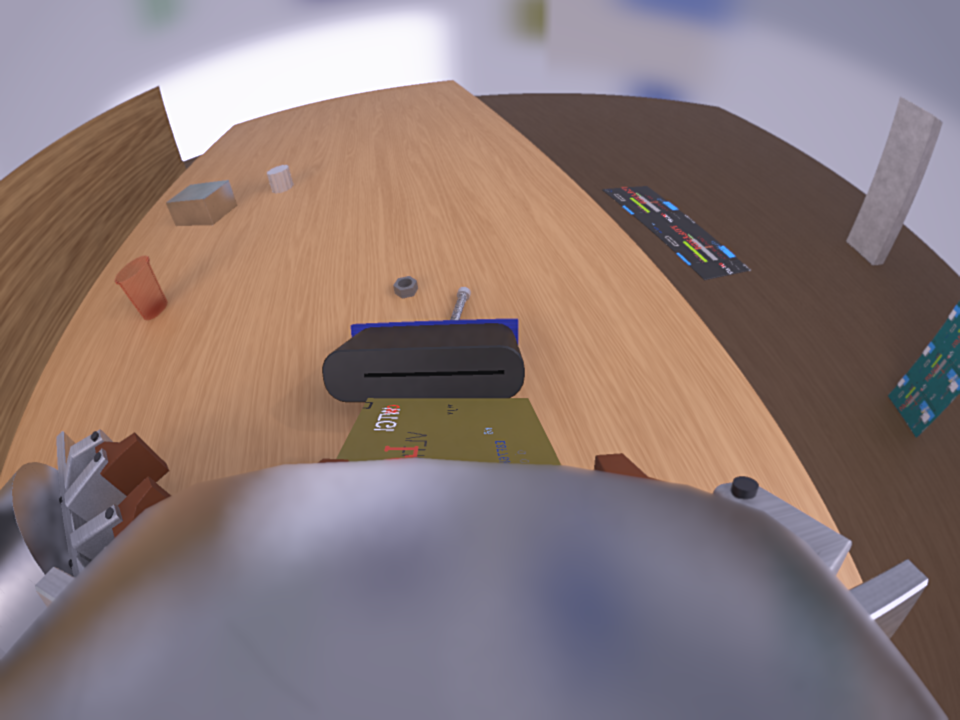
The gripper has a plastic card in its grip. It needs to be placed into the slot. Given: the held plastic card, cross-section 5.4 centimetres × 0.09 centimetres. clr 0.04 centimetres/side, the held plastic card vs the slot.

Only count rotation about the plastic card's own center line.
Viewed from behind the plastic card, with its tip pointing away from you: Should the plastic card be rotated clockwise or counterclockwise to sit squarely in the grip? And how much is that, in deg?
counterclockwise, 3°
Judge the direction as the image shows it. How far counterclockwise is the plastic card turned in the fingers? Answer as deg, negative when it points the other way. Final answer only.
-3
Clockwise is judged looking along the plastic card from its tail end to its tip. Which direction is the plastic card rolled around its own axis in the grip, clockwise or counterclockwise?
clockwise
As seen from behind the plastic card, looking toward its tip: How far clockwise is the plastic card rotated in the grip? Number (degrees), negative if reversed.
3
